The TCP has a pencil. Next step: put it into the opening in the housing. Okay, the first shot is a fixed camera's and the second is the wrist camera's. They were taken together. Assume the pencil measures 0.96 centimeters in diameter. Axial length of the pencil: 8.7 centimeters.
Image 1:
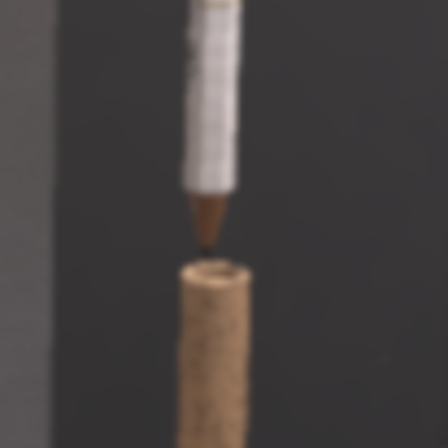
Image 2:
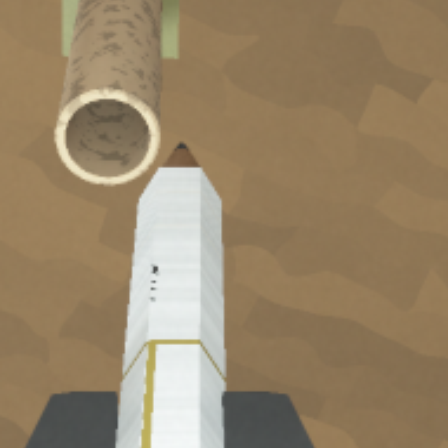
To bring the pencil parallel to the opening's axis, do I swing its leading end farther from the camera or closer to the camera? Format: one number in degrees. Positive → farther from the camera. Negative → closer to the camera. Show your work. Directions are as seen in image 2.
If it were straight, the pencil would be seen about 23° from end-on
It's seen about 23° from end-on
Its tail end leans 23 - 23 = 0°
=> 0
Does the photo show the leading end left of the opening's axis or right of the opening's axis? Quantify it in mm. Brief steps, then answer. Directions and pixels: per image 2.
Leading end at [181, 145], opening at [107, 138]
Gap along the axis ≈ 4.9 mm
Pushed straight in, it lands at [181, 130]
Its miss has a component of 73.7 px right
Scale that way ≈ 7.75 px/mm
Offset = 73.7 / 7.75 = 9.5 mm
=> right, 9.5 mm
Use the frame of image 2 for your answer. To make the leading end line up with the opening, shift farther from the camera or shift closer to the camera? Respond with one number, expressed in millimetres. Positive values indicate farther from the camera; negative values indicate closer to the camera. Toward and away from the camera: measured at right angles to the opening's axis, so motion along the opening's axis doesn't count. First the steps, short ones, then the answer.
Image 2: leading end at [181, 145], opening at [107, 138]
Image 1: leading end at [205, 262], opening at [216, 273]
Let g be the gap along the axis, d the offset away from image 2's camera, and s the offset to the right in image 2
s ≈ 9.5 mm
In image 2 it looks 0.0 mm out along the axis: 0.4 g + 0.92 d - 0.06 s = 0.0
In image 1 it looks 2.2 mm out along the axis: 0.96 g + 0.1 d - 0.25 s = 2.2
Solving: g = 4.9 mm, d = -1.5 mm
=> 1.5
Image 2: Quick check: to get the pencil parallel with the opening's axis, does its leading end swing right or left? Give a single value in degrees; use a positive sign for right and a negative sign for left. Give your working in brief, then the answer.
Leading end at [181, 145]
50 mm back along its center line: [174, 354]
If it were straight, that would be at [185, 354]
The difference has a component of 11.4 px left
At about 10.47 px/mm, that's 11.4 / 10.47 = 1.1 mm
Its tail end leans asin(1.1 / 50) = 1° that way, so its leading end points right
=> -1
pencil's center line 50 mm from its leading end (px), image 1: [214, 24]
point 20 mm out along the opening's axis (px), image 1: [218, 180]
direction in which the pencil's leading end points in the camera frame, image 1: [-0.01, 0.98, 0.18]
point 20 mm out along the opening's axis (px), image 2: [101, 205]
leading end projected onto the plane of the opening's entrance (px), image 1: [205, 285]
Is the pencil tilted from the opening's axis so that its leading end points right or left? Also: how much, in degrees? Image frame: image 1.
0°
